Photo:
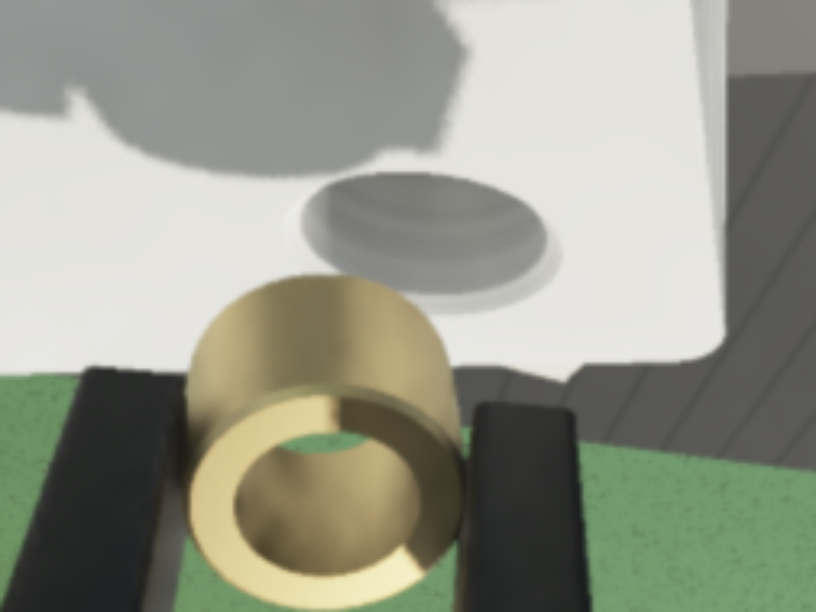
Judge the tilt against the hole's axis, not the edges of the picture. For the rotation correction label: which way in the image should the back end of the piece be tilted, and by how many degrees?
Left, 6°
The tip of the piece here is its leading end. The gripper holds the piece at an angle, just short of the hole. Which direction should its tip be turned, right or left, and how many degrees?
Right, 6 degrees
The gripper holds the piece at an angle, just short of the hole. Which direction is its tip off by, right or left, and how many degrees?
Left, 6 degrees
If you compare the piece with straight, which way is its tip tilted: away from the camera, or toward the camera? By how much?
Away from the camera, 30 degrees
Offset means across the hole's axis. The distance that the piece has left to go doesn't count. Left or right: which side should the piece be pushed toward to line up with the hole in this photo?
right
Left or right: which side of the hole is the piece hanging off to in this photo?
left
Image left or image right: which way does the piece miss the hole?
Image left
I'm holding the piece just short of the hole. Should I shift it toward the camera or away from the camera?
I should shift it away from the camera.
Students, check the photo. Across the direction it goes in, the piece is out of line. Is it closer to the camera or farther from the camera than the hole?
Closer
